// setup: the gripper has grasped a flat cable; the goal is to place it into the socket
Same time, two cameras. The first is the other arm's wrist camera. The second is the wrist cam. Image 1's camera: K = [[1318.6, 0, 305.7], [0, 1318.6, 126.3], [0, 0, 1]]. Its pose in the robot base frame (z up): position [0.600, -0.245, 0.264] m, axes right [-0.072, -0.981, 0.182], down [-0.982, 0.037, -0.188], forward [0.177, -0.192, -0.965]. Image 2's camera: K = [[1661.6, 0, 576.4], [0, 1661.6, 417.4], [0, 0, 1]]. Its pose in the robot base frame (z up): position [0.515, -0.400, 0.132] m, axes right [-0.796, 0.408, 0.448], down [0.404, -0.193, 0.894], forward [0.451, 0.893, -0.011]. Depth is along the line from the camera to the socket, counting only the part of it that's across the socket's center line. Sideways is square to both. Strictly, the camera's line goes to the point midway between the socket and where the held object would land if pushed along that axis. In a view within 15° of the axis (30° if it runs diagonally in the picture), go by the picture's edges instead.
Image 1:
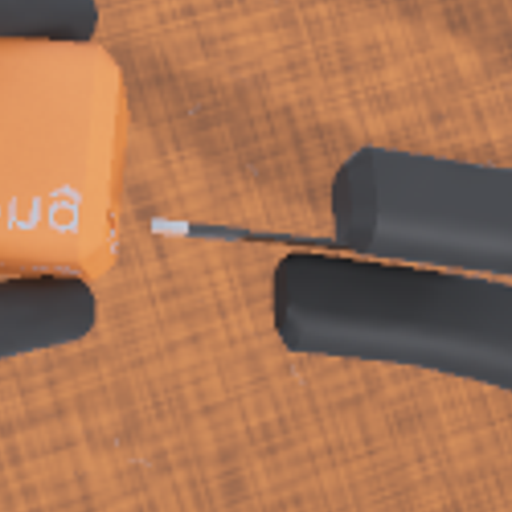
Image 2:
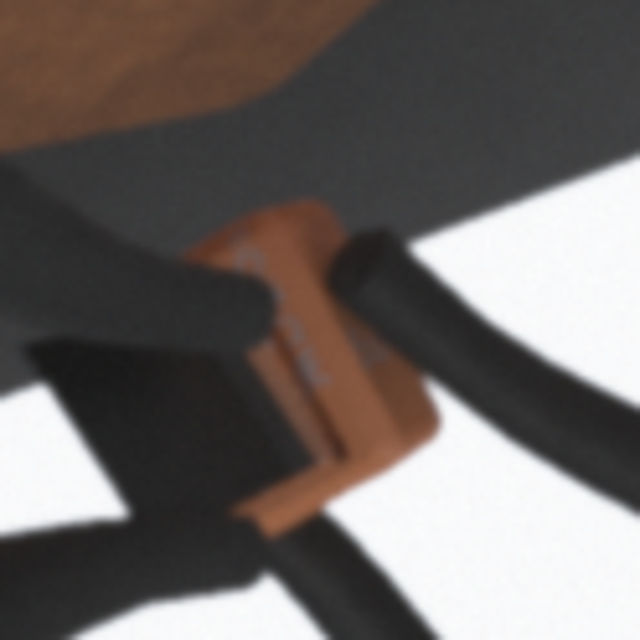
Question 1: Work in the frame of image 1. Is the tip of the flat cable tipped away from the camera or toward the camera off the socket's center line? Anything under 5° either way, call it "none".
none
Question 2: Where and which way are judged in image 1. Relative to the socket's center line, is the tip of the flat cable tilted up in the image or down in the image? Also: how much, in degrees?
1° up
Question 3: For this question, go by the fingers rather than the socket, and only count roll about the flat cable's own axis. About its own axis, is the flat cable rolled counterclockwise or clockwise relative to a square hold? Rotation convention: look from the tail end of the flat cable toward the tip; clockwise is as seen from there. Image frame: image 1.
counterclockwise
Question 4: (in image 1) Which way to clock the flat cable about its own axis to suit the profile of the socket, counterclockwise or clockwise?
clockwise
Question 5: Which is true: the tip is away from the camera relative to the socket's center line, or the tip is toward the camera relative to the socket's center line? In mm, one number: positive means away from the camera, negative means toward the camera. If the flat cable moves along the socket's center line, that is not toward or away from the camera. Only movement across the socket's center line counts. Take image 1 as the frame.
+0.3
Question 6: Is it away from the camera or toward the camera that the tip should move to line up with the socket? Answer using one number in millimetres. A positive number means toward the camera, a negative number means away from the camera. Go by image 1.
+0.3
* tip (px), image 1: [152, 226]
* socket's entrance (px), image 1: [112, 219]
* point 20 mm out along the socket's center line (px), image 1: [285, 232]
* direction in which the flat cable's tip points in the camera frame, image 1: [-0.99, -0.11, -0.10]
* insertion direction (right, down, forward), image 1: [-0.99, -0.08, -0.08]
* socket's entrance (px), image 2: [294, 372]
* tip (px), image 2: [277, 376]
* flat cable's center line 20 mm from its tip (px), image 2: [188, 410]
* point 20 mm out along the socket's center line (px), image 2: [208, 411]
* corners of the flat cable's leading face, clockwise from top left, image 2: [220, 296], [228, 291], [334, 456], [326, 461]
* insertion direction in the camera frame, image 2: [0.26, -0.21, 0.94]
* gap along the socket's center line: 4.6 mm
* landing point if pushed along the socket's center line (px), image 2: [295, 368]
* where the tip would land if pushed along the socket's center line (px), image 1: [112, 223]
